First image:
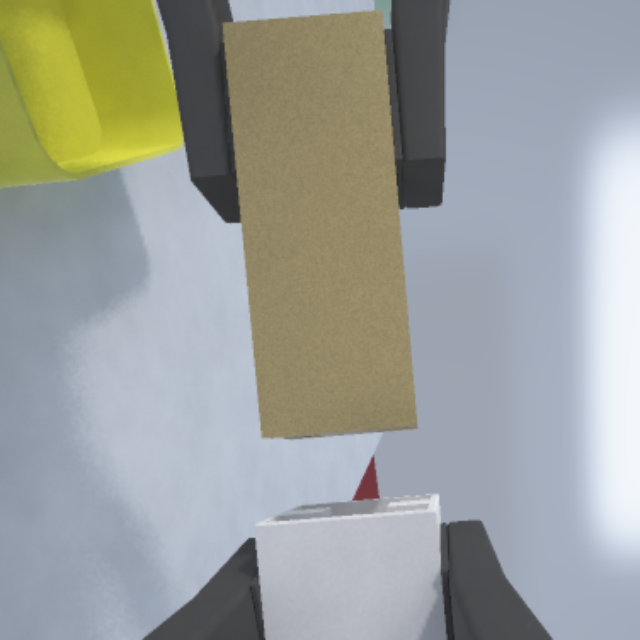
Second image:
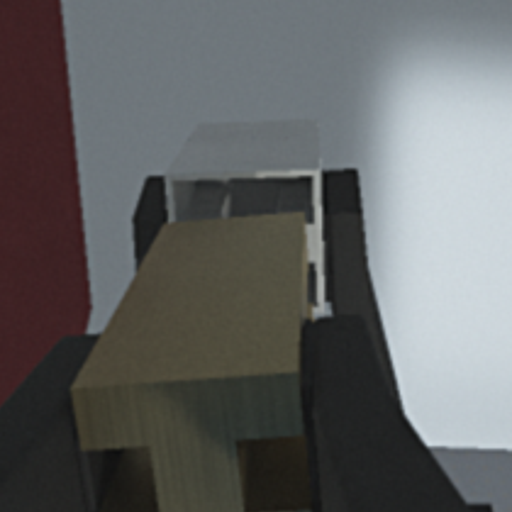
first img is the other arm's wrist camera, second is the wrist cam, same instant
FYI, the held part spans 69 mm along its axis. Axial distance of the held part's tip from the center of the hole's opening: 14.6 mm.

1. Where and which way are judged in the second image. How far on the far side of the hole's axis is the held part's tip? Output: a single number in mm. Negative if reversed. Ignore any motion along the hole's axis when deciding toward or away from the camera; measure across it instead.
2.9
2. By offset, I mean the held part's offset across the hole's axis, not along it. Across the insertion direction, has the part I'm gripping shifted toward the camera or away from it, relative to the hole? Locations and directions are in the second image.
It has shifted away from the camera.
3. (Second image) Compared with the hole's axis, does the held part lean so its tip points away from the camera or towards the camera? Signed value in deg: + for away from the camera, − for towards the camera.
0
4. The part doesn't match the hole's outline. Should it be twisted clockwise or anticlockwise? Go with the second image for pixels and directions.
clockwise
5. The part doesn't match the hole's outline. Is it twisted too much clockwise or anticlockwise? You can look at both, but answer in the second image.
anticlockwise
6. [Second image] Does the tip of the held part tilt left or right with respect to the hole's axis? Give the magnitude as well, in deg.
0°
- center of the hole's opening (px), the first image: (357, 507)
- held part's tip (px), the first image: (348, 433)
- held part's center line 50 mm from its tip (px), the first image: (324, 168)
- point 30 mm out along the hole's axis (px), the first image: (343, 354)
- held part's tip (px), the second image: (241, 283)
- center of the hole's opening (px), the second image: (246, 245)
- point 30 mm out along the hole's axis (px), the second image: (234, 297)
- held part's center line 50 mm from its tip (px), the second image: (214, 405)
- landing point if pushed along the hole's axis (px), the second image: (247, 259)
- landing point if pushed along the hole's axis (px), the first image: (355, 508)
